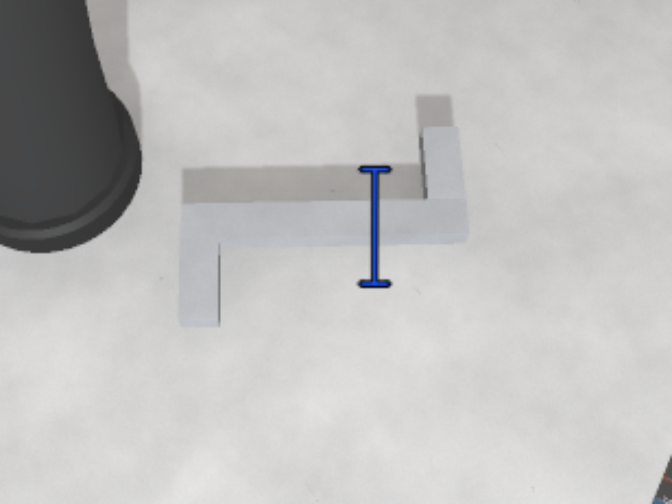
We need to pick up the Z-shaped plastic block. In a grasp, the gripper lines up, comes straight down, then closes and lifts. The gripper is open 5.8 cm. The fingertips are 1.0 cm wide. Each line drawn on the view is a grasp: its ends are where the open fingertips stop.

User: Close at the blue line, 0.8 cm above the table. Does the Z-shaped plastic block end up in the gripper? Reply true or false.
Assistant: true
